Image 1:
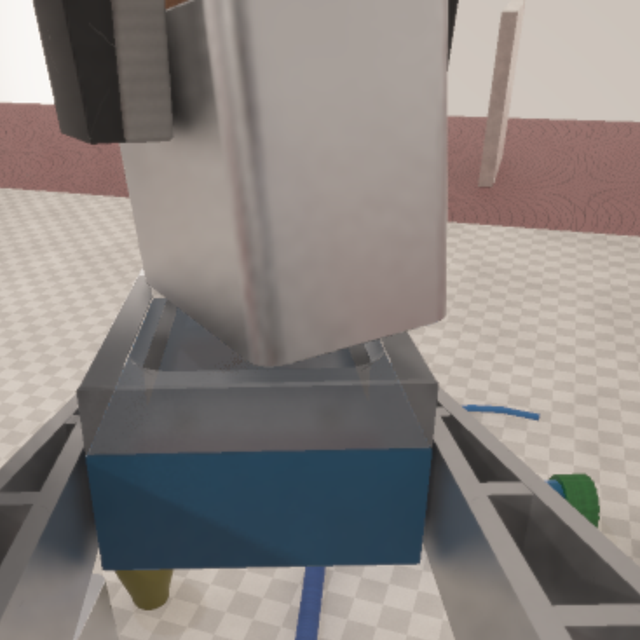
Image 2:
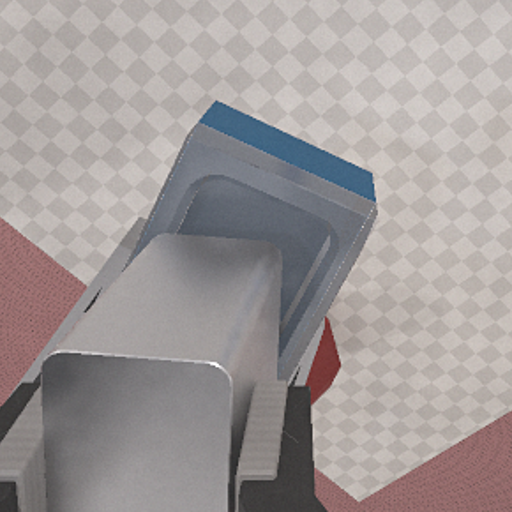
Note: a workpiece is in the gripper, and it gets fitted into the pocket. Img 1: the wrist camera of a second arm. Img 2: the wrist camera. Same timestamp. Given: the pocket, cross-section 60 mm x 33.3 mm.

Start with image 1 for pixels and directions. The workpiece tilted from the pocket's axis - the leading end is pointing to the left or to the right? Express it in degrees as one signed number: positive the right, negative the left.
5.5

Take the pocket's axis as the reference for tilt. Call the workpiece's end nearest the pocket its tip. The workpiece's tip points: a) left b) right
b
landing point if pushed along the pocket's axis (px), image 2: x=216, y=340
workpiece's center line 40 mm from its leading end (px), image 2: x=140, y=503
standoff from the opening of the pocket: 3.0 mm
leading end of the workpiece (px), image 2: x=213, y=349
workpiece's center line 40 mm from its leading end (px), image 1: x=243, y=18
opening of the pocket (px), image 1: x=255, y=300
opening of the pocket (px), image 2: x=217, y=310
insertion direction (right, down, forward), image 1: [0.02, 0.89, 0.45]
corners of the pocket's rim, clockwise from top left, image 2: x=203, y=174, x=338, y=233, x=230, y=431, x=100, y=385
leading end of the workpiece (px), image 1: x=273, y=295

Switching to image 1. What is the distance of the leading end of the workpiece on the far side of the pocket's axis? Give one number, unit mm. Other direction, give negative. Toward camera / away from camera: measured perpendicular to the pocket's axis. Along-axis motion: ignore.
-7.4

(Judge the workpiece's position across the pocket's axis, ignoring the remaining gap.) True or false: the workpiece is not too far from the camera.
True
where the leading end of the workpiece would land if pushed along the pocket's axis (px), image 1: x=274, y=313
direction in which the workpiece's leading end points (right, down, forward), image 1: [0.12, 0.89, 0.45]
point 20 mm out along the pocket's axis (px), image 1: x=253, y=181

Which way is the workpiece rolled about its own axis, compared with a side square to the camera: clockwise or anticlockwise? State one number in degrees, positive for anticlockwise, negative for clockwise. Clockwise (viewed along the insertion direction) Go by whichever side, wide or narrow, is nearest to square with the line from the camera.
23.1
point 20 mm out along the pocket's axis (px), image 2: x=197, y=371

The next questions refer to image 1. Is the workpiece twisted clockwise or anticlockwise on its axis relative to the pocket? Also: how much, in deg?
anticlockwise, 23.2 degrees
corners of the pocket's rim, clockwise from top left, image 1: x=176, y=261, x=332, y=257, x=377, y=361, x=136, y=366
